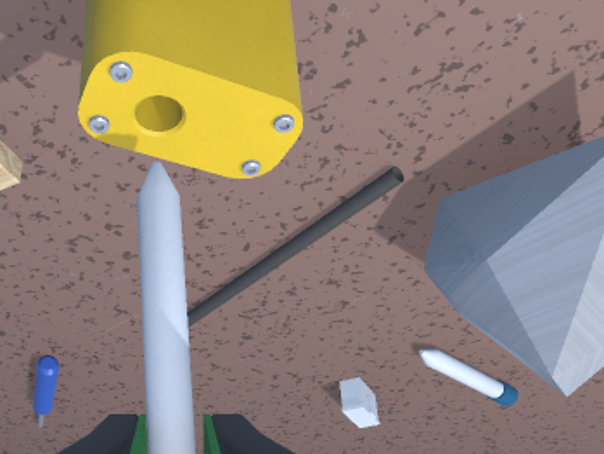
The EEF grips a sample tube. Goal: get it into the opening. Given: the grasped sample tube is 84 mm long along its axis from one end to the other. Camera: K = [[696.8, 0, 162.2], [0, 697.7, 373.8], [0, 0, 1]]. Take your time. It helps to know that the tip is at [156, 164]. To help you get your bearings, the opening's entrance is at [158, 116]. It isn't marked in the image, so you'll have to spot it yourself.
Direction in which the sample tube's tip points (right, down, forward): [-0.05, -0.96, 0.27]
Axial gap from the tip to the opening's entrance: 0.91 cm
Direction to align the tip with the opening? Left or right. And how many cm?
0.04 cm right
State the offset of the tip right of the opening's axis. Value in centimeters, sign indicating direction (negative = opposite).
-0.04
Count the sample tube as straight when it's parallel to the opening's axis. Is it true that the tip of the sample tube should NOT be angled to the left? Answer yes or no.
yes
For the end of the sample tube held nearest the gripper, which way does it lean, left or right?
right
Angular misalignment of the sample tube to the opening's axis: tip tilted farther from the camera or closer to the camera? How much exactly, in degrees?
9° closer
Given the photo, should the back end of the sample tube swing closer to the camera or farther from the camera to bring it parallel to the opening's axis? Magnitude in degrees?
9° closer
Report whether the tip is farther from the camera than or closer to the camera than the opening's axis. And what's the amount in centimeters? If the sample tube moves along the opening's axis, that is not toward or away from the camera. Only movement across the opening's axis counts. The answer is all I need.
0.47 cm farther
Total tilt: 10°
